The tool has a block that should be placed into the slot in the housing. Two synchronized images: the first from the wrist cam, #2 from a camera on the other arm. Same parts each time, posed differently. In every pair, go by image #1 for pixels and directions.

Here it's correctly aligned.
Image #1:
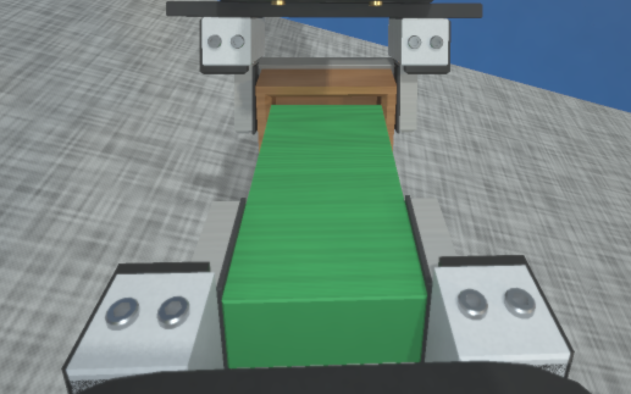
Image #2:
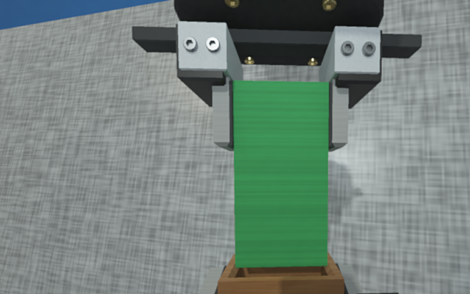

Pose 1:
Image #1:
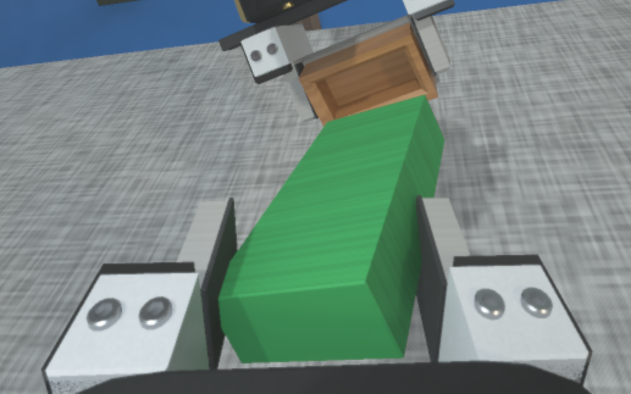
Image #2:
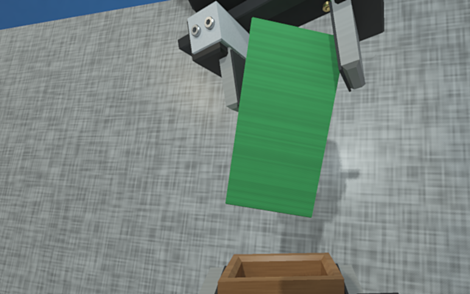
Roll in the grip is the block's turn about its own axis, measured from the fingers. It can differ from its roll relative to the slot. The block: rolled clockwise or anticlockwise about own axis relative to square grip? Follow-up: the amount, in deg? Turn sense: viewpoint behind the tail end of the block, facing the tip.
Anticlockwise, 26 deg
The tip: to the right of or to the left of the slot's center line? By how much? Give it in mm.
Right, 8.0 mm
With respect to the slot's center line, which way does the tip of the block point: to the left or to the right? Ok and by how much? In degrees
Right, 11 deg
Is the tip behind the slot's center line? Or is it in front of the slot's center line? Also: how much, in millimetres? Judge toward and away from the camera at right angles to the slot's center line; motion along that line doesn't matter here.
Behind, 2.7 mm
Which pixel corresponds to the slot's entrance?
x=367, y=88
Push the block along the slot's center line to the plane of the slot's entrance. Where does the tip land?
x=386, y=96

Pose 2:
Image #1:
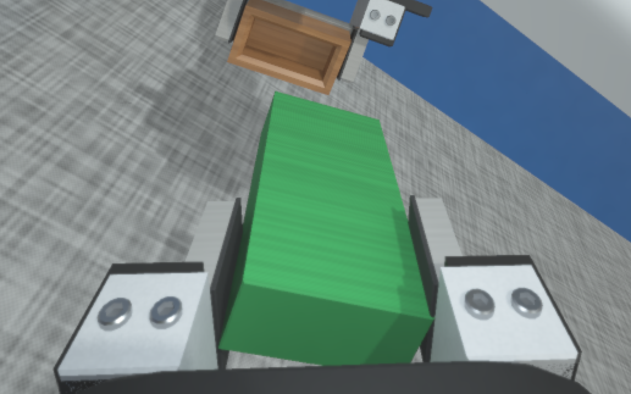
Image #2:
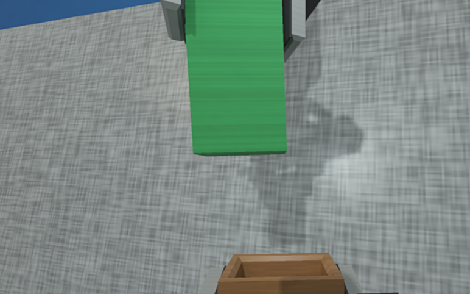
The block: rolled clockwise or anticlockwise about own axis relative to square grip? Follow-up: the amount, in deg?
Clockwise, 18 deg
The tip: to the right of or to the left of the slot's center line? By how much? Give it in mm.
Right, 16.3 mm
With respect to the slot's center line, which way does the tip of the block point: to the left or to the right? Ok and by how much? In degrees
Left, 2 deg
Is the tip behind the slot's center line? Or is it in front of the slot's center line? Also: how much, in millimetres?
Behind, 6.3 mm
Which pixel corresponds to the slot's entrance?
x=288, y=52
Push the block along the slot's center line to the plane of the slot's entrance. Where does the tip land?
x=322, y=68

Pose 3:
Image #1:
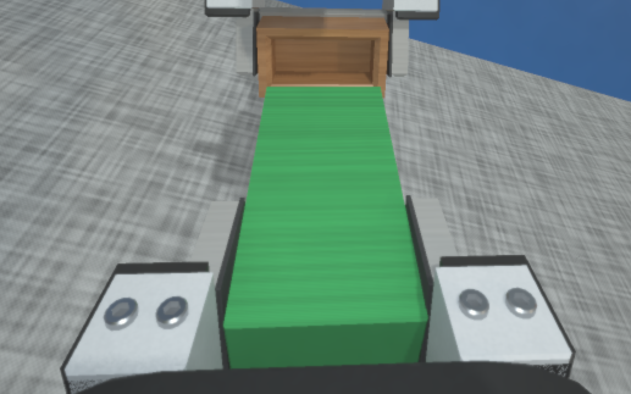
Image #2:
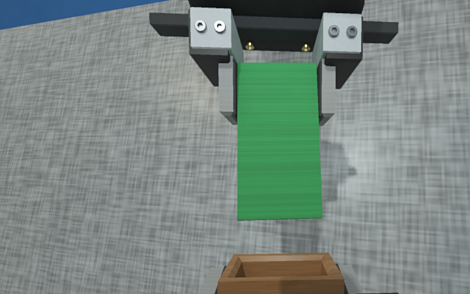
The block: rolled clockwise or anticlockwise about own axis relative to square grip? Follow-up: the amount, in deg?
Clockwise, 1 deg
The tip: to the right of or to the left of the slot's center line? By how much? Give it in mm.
Right, 0.6 mm
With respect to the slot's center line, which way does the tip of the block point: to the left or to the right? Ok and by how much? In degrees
Left, 1 deg
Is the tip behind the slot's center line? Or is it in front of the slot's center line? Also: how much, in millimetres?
Behind, 7.6 mm
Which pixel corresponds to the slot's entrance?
x=322, y=64
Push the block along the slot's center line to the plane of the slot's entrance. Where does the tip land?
x=324, y=82

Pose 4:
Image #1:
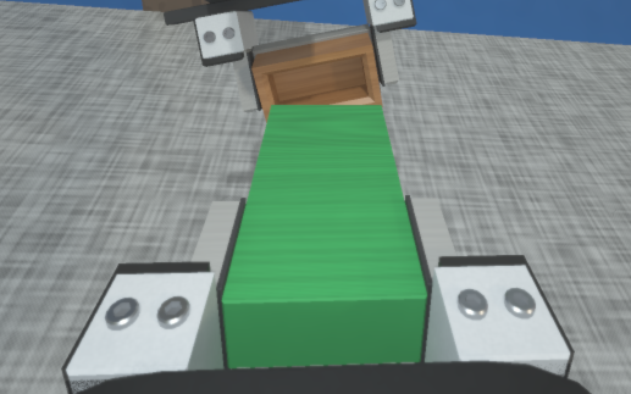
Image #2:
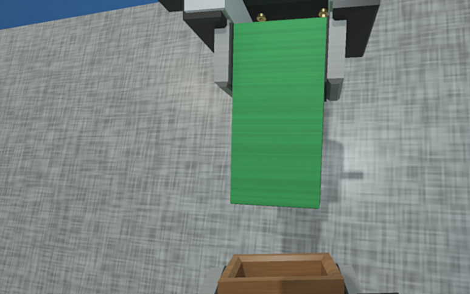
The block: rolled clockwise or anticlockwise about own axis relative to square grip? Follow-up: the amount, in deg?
0 deg
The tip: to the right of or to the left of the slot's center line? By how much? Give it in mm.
Right, 2.2 mm
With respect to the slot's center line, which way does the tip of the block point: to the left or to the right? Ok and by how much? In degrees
Right, 2 deg
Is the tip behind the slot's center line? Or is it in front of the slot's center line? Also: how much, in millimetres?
Behind, 1.8 mm
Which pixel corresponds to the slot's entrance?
x=319, y=88
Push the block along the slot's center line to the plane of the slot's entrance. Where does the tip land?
x=324, y=91

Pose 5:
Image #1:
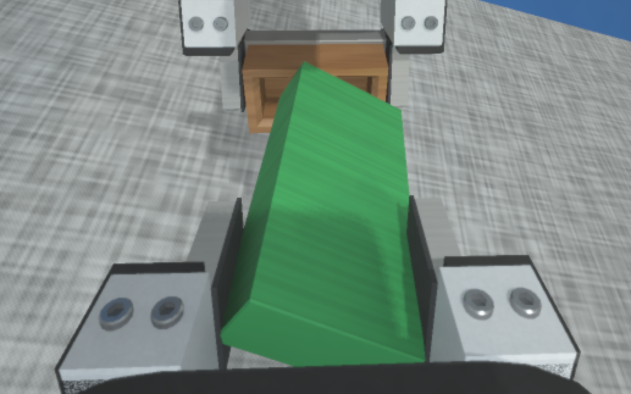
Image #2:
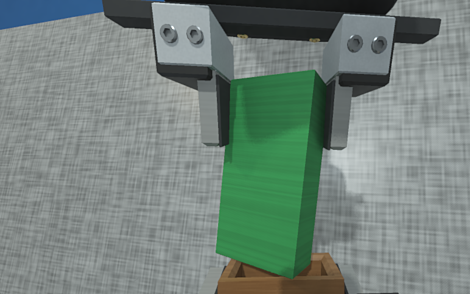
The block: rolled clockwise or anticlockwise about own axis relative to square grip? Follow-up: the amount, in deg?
Clockwise, 29 deg
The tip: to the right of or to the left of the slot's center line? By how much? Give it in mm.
Right, 8.7 mm
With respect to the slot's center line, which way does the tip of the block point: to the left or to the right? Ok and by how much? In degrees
Right, 6 deg
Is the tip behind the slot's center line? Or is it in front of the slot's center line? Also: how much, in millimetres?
In front, 2.7 mm
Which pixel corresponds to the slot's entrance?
x=316, y=101
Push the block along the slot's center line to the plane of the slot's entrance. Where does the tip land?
x=340, y=94
